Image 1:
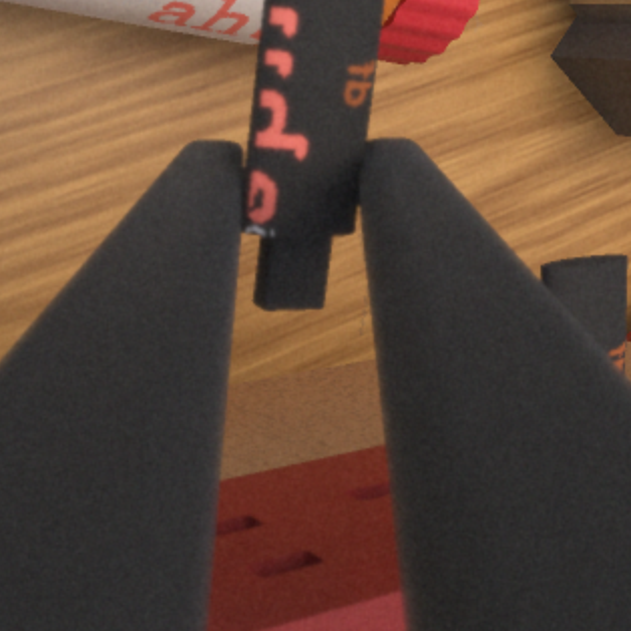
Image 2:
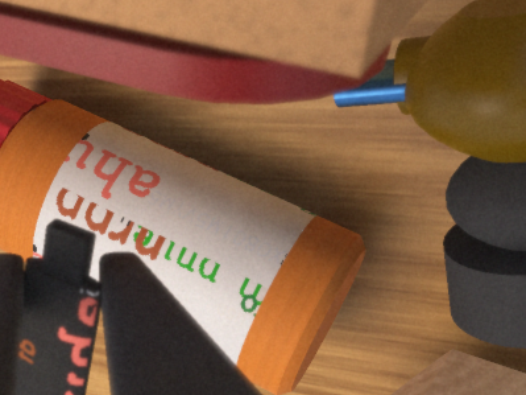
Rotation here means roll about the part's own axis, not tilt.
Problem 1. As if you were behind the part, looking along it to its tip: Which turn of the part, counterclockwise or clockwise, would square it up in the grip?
Clockwise

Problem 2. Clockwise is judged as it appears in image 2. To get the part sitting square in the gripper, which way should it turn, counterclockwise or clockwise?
Counterclockwise

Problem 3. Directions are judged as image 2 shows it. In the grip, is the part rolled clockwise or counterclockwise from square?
Clockwise
